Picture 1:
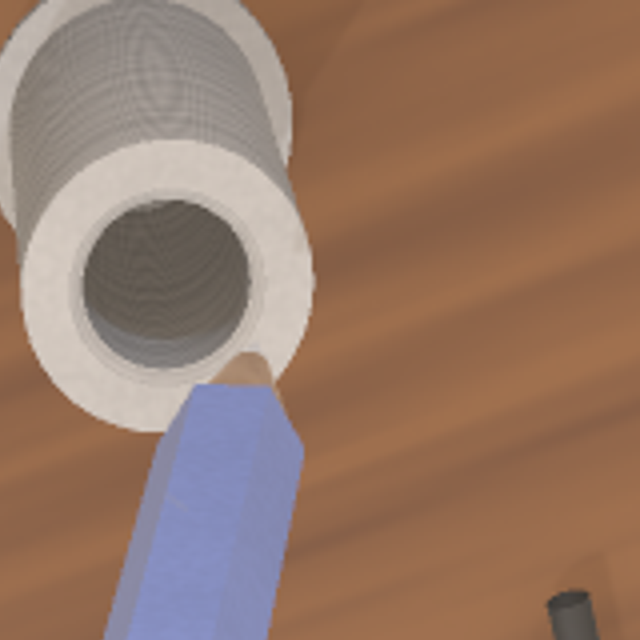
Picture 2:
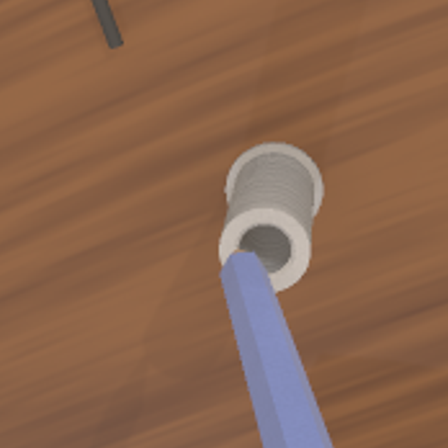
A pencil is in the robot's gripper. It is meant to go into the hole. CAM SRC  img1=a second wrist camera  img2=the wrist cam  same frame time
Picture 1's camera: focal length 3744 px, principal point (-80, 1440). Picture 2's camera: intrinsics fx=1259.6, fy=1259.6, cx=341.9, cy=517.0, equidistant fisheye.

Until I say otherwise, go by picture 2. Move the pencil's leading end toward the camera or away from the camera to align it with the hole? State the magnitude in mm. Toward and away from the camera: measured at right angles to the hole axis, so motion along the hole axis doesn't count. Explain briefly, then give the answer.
Picture 2: leading end at (236, 250), hole at (264, 251)
Picture 1: leading end at (254, 348), hole at (167, 289)
Let g be the gap along the axis, d the offset away from picture 2's camera, and s the offset to the right in picture 2
s ≈ -5.7 mm
In picture 2 it looks 0.6 mm out along the axis: 0.36 g + 0.93 d + 0.03 s = 0.6
In picture 1 it looks 4.7 mm out along the axis: 0.28 g - 0.87 d - 0.4 s = 4.7
Solving: g = 5.1 mm, d = -1.1 mm
=> away, 1.1 mm
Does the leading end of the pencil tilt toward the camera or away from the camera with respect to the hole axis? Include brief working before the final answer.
Leading end at (236, 250)
50 mm back along its center line: (261, 330)
If it were straight, that would be at (213, 357)
The difference has a component of 32.0 px toward the camera
At about 5.44 px/mm, that's 32.0 / 5.44 = 5.9 mm
Its tail end leans asin(5.9 / 50) = 7° that way, so its leading end points away from the camera
=> away
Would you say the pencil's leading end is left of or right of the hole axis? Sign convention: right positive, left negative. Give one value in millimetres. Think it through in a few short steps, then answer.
Leading end at (236, 250), hole at (264, 251)
Gap along the axis ≈ 5.2 mm
Pushed straight in, it lands at (238, 241)
Its miss has a component of 27.8 px left
Scale that way ≈ 4.86 px/mm
Offset = 27.8 / 4.86 = 5.7 mm
=> -5.7
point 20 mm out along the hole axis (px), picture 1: (185, 384)
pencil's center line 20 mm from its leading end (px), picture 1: (224, 476)
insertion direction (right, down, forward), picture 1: [0.00, -0.54, 0.84]
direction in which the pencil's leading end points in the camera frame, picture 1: [0.16, -0.61, 0.78]
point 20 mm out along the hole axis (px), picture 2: (258, 288)
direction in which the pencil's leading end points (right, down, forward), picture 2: [-0.16, -0.46, 0.87]
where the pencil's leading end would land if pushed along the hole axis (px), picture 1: (248, 324)
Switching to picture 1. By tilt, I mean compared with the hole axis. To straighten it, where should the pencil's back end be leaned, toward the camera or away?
It should be leaned toward the camera.
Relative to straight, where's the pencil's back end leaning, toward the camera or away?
It's leaning away from the camera.
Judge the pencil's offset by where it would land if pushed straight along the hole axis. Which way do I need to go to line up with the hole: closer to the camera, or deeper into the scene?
Closer to the camera.
